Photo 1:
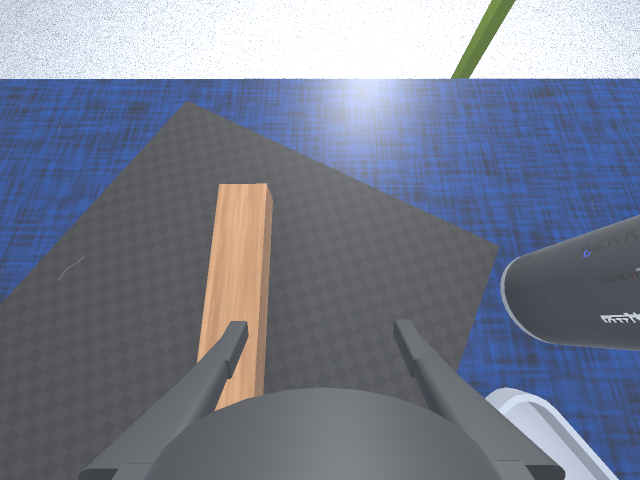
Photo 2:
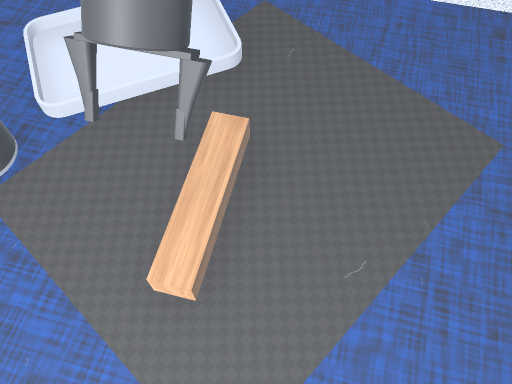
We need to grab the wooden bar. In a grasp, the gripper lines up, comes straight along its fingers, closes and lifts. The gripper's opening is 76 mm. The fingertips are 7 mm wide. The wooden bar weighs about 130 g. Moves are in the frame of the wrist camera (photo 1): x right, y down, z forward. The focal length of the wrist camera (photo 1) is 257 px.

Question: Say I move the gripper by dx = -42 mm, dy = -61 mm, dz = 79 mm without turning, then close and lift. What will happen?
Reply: A finger hits the wooden bar on the way in.
